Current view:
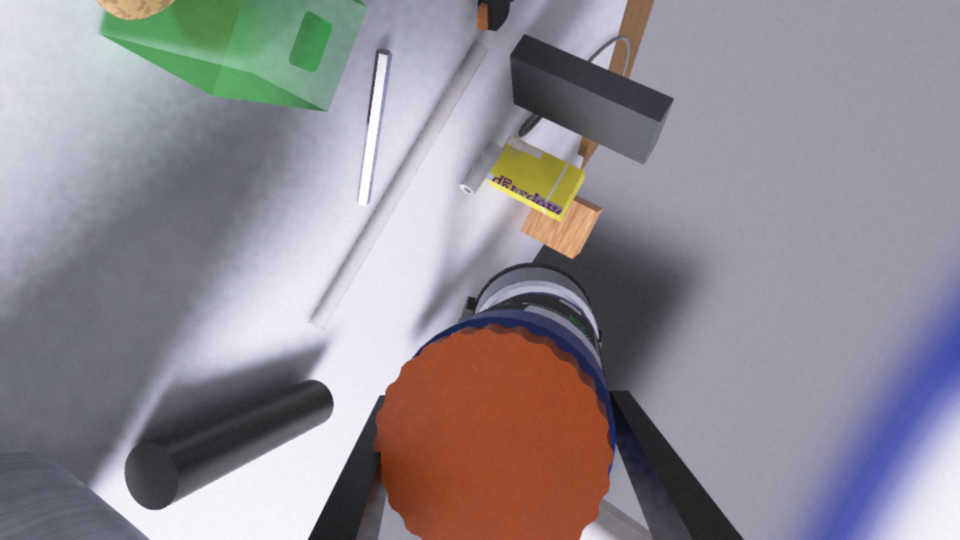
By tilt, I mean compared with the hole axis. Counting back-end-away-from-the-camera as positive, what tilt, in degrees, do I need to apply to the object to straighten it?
13 degrees
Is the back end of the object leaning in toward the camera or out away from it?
toward
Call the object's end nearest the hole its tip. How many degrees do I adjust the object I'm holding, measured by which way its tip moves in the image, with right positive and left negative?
-6°
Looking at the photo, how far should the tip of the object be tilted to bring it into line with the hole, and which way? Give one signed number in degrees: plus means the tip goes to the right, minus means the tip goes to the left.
-6°
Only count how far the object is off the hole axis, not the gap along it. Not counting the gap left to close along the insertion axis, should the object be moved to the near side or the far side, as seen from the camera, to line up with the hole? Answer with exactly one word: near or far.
far
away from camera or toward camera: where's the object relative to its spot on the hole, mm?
toward camera, 6.8 mm
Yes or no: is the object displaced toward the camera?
Yes
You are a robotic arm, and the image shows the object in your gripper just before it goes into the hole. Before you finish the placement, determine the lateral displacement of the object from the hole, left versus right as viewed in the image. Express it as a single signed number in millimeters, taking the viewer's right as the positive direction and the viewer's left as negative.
+1.0 mm
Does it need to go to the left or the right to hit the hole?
left
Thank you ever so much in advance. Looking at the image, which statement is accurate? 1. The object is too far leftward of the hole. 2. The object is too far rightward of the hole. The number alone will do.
2
